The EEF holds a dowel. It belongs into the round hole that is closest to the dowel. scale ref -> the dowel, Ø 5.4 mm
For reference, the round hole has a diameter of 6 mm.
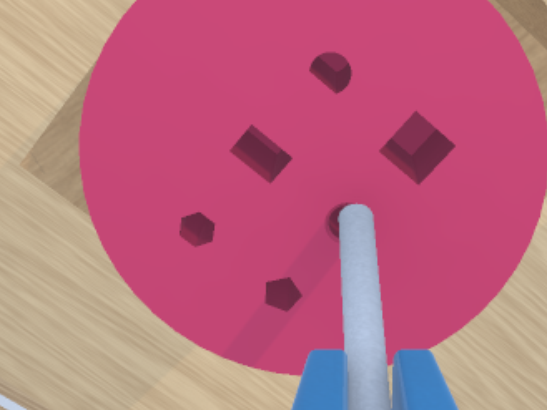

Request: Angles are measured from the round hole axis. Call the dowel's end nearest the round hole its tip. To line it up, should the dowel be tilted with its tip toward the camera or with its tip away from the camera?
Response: Tilt it 17° with its tip away from the camera.
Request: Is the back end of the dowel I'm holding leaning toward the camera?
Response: No.
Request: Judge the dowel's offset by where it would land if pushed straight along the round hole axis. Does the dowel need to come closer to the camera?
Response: No.
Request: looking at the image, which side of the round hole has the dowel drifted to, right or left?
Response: right
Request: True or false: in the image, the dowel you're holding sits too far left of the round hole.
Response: False
